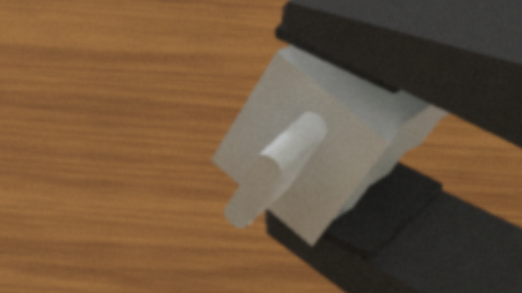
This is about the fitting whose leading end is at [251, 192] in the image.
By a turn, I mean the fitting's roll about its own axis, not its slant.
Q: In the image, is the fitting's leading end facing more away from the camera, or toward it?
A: toward
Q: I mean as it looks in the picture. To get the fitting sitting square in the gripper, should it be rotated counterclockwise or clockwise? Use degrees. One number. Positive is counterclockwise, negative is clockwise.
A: +20
